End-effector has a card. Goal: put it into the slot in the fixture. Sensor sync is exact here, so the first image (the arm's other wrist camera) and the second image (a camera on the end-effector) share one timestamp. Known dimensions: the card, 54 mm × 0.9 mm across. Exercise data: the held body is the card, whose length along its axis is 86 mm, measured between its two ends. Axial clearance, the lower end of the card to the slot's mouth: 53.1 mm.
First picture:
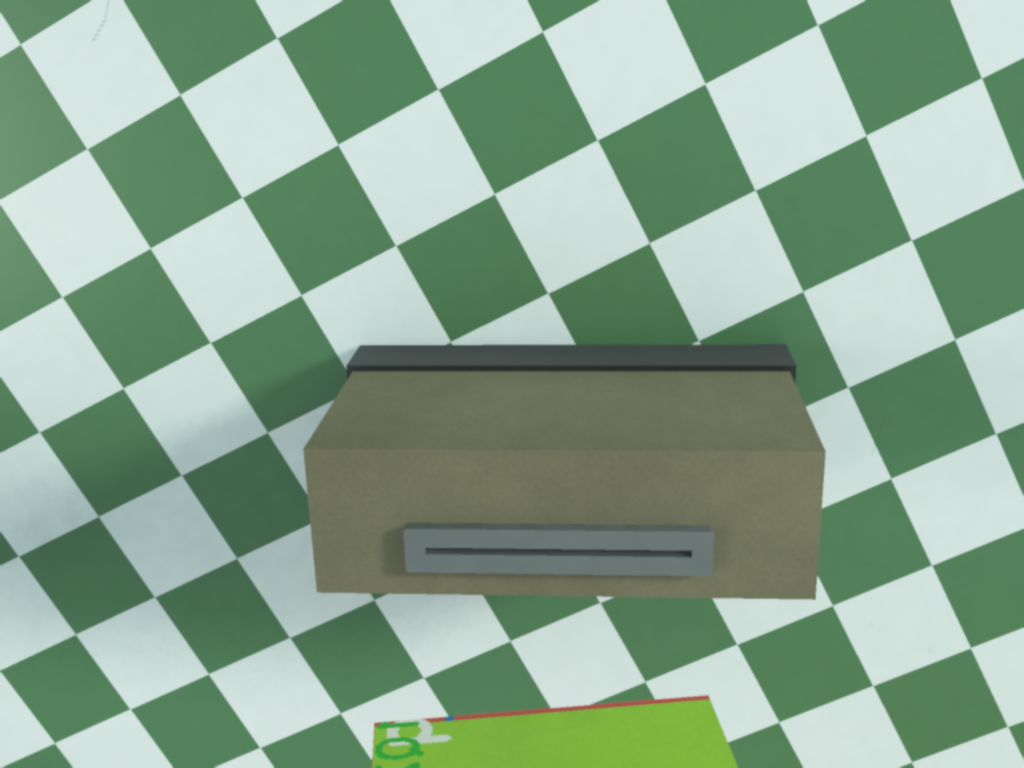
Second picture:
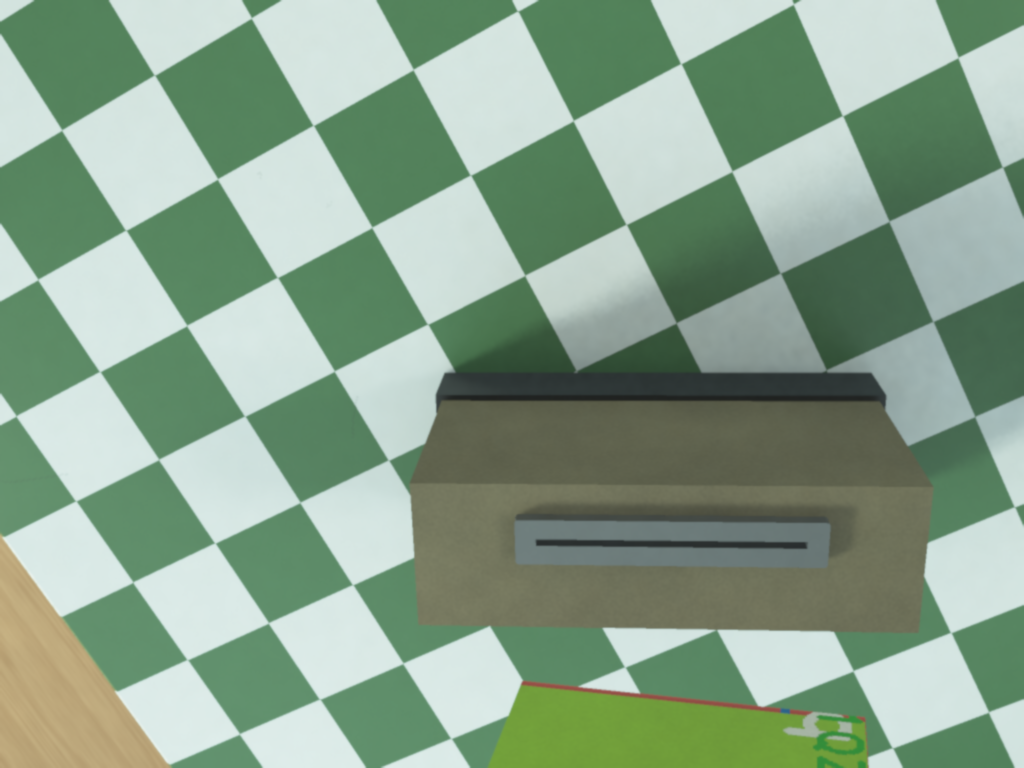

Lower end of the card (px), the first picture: [543, 710]
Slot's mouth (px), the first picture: [557, 552]
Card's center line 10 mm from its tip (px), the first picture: [549, 749]
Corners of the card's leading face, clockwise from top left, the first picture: [382, 721], [699, 694], [699, 699], [383, 725]
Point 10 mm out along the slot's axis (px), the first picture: [555, 576]
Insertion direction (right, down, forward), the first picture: [0.07, -0.33, 0.94]
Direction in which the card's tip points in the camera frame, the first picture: [-0.09, -0.33, 0.94]
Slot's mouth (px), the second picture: [670, 544]
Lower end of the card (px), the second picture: [687, 700]
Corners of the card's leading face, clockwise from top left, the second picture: [530, 680], [855, 715], [855, 720], [530, 685]
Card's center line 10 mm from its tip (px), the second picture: [681, 739]
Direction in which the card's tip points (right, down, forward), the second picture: [0.23, -0.33, 0.92]
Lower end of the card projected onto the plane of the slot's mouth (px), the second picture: [670, 543]
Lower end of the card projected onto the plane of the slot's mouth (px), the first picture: [557, 553]
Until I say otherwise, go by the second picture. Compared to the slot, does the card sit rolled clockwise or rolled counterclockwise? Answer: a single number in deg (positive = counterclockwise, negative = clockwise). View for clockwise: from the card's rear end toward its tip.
1
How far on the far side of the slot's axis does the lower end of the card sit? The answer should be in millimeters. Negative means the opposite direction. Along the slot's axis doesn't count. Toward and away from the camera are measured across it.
0
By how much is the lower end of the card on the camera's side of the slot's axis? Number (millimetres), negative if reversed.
0
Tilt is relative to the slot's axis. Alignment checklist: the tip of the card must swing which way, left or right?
left
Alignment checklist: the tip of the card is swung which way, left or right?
right
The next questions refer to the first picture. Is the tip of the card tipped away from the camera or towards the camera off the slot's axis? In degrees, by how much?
Away, 1 degree
